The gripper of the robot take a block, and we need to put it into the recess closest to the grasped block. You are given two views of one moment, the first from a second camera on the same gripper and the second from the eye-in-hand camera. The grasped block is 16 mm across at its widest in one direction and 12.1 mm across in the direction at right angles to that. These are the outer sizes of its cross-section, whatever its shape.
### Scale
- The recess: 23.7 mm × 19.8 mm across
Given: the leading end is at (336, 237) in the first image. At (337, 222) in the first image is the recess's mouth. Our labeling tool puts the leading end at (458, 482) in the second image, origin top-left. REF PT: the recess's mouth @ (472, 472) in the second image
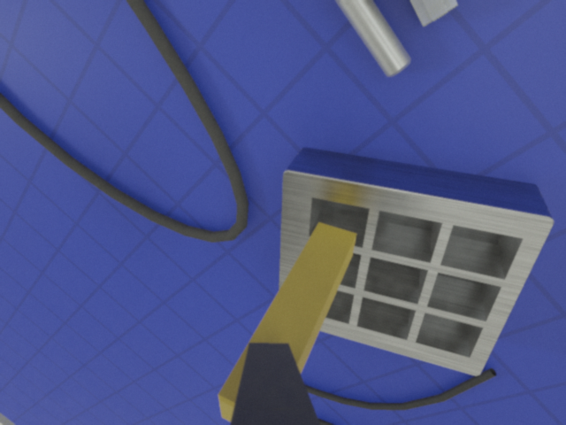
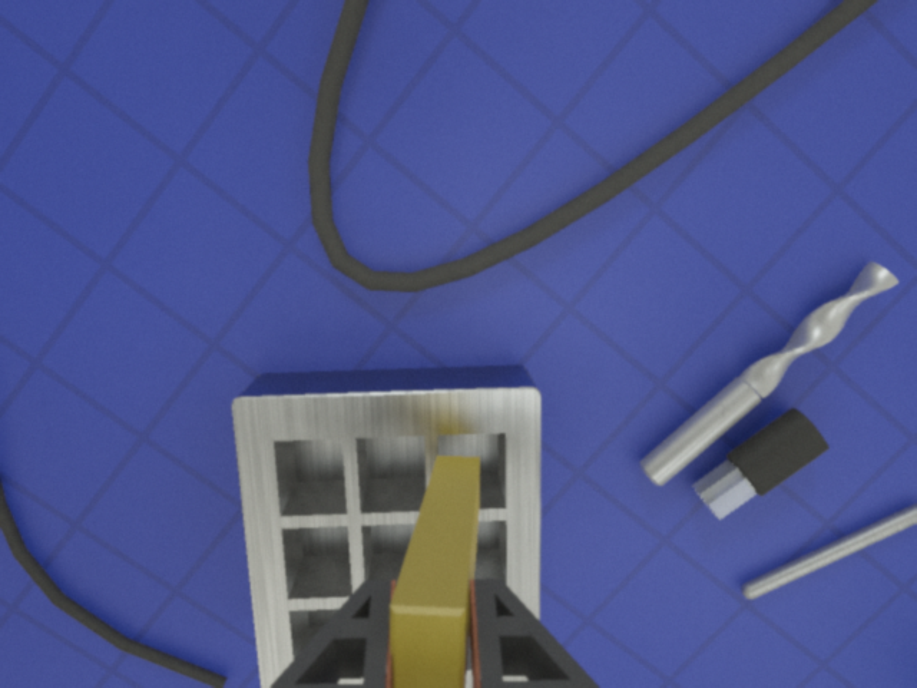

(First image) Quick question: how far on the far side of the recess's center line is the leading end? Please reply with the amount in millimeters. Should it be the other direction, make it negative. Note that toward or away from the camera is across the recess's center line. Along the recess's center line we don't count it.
4.1
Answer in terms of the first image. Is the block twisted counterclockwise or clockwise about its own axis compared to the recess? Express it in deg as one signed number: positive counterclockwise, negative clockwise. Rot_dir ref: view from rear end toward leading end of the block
-2
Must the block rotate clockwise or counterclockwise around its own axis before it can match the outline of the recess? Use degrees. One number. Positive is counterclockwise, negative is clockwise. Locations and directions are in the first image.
2
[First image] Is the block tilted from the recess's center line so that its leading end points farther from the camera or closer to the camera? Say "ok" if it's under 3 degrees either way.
Closer
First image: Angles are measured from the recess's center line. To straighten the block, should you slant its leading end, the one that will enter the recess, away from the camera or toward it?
away
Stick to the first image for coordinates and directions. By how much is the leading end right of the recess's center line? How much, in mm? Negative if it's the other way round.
1.7
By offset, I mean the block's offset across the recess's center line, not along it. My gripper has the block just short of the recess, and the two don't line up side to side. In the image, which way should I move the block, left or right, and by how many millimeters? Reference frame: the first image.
Left, 1.7 mm
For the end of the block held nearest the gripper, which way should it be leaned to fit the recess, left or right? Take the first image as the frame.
right
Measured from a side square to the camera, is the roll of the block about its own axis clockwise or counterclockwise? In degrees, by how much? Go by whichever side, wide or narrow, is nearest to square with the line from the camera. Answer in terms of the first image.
13 degrees counterclockwise
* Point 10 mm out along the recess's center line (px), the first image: (332, 236)
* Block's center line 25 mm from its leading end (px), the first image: (315, 279)
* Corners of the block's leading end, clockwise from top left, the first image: (321, 223), (355, 233), (351, 251), (319, 241)
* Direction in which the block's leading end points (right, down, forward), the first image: [0.42, -0.56, 0.72]
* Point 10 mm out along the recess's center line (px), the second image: (474, 487)
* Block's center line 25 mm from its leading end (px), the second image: (452, 517)
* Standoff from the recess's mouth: 4.3 mm
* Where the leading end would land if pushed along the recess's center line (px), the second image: (457, 475)
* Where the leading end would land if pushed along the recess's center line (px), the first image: (338, 231)
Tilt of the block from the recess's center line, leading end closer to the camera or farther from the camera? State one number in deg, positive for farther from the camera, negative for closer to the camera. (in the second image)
6
